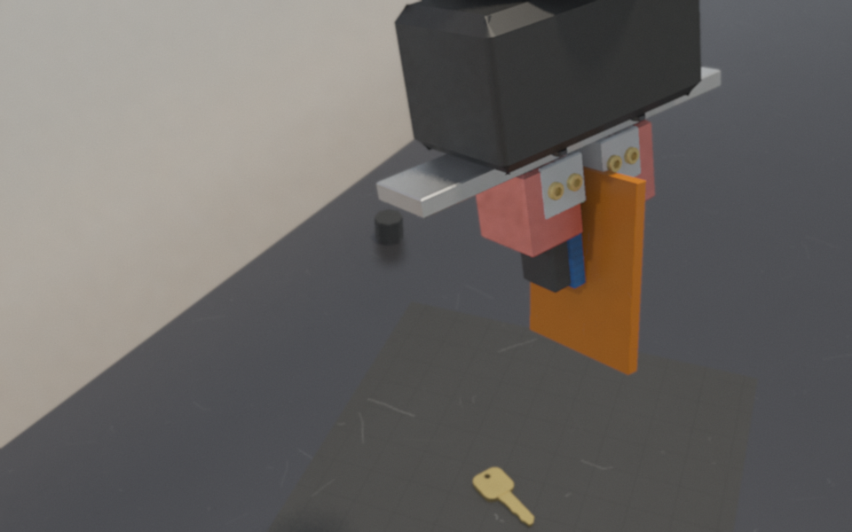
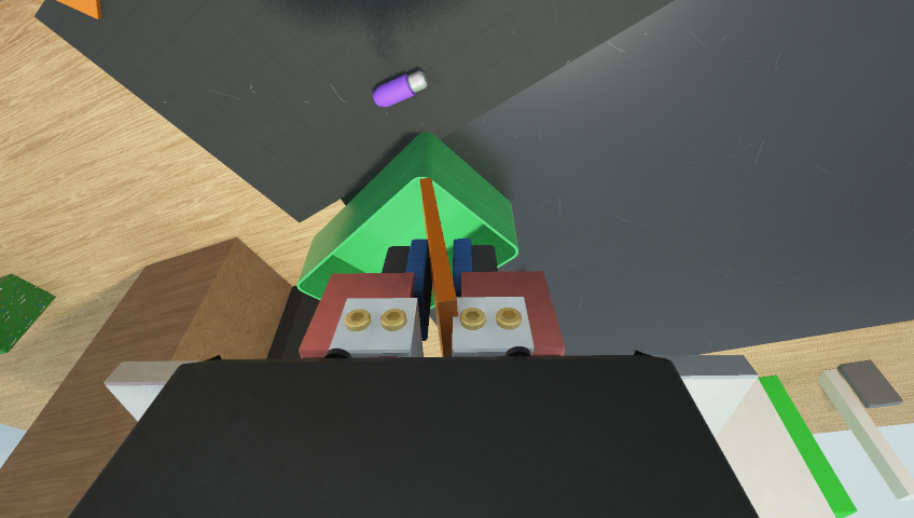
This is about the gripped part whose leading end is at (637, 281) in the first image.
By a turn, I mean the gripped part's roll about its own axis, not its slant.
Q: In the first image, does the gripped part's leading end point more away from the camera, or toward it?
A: toward

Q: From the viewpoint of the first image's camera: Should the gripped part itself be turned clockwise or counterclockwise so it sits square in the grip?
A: counterclockwise

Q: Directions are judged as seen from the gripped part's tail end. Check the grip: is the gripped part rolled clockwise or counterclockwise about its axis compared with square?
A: counterclockwise
